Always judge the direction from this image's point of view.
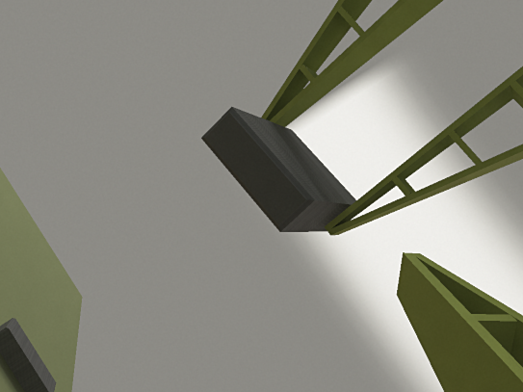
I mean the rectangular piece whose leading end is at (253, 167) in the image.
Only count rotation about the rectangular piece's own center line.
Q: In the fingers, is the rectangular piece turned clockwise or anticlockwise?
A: Anticlockwise
